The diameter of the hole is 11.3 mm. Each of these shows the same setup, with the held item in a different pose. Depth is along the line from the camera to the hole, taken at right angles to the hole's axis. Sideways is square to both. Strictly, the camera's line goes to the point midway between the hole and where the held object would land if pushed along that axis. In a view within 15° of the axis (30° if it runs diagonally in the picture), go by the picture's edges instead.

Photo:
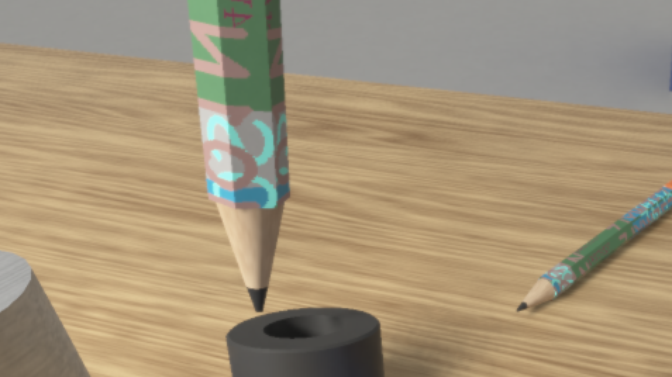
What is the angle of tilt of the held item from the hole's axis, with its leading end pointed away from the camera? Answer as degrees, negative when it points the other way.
10
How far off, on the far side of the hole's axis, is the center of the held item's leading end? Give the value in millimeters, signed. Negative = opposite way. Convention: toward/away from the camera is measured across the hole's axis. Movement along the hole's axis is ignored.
-1.9
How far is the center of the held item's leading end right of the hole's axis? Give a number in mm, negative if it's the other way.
-5.7
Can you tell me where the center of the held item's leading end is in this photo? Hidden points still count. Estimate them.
(259, 311)
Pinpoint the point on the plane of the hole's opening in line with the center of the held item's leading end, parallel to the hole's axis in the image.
(262, 334)

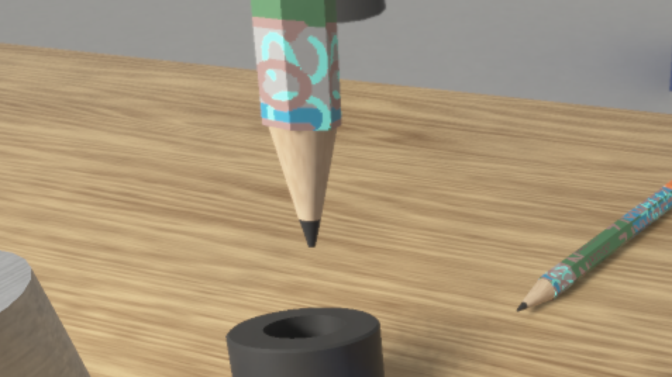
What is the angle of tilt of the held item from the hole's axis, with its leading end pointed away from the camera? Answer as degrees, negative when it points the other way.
7
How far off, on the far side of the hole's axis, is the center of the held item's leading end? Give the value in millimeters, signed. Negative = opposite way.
-3.0
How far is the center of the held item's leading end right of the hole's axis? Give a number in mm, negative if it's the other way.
2.2
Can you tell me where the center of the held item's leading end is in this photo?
(311, 246)
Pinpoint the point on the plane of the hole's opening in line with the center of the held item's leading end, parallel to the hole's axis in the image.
(321, 330)

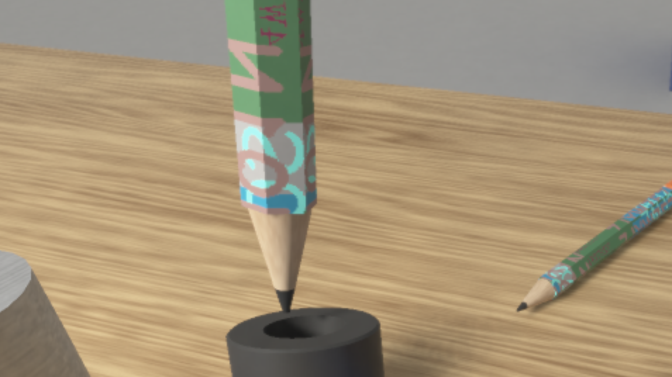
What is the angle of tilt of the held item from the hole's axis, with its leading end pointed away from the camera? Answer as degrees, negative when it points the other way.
9
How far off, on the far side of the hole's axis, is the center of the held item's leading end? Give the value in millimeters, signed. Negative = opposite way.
2.2
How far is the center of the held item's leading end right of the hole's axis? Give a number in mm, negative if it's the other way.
-2.3
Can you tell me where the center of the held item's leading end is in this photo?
(286, 311)
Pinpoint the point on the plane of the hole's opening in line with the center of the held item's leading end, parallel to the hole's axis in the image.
(287, 323)

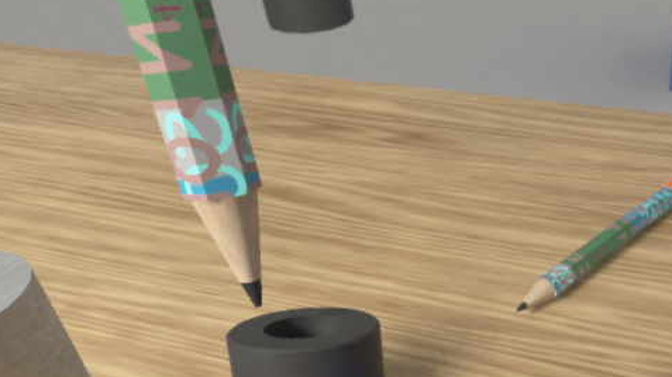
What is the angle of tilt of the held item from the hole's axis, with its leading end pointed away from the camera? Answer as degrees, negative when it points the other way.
3
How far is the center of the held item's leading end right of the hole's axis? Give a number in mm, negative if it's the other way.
-5.7
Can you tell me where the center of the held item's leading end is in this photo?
(258, 306)
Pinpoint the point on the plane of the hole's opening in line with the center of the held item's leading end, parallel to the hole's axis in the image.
(262, 330)
